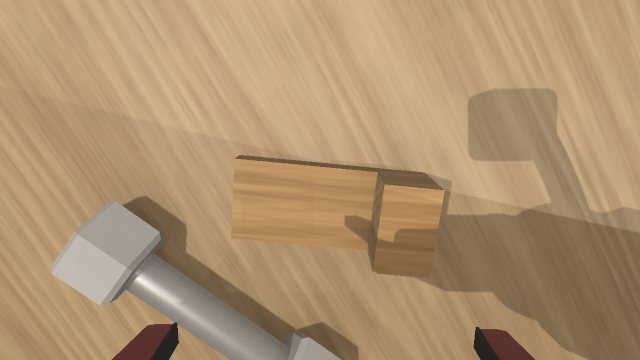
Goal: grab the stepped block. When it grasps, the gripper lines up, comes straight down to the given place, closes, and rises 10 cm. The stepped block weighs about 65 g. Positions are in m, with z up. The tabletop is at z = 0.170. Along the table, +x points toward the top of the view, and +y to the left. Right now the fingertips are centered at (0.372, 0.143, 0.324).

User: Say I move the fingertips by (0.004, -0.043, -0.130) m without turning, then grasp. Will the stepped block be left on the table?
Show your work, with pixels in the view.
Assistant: Open fingertips: (342, 183) and (469, 184)
Their height above the table: 0.024 m
Way in: clear.
The fingers overlap it by 0.017 m from their tips.
Width at the pads: 0.029 m
Once gripped, the pads press on it head-on.
Weight: about 65 g
Center of mass: (355, 211), 0.035 m horizontally from the middle of where it's gripped
The pads can hold that.
Answer: No

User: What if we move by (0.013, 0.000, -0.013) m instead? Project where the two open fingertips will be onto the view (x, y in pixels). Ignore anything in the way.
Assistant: (192, 255) and (459, 259)
